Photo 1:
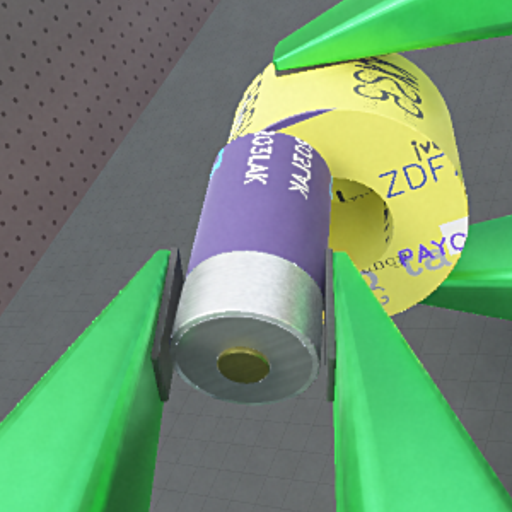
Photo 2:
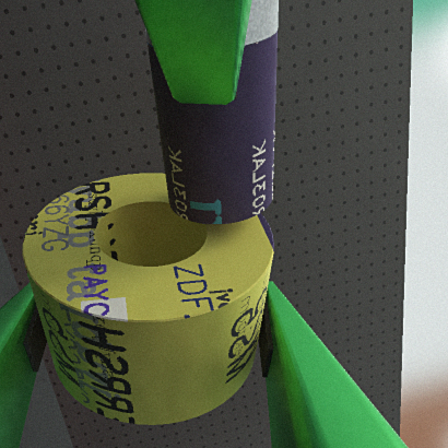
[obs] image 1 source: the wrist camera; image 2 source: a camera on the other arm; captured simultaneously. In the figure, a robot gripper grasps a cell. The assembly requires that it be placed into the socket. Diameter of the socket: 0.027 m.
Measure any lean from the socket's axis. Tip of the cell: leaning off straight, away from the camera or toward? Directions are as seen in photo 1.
Toward
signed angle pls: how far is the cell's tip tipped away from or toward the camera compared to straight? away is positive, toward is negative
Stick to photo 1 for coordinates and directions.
-7°
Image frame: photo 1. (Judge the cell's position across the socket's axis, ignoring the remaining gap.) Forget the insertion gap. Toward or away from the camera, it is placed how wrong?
Too much toward the camera
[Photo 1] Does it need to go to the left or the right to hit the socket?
right
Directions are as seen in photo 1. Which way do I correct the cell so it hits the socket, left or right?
right
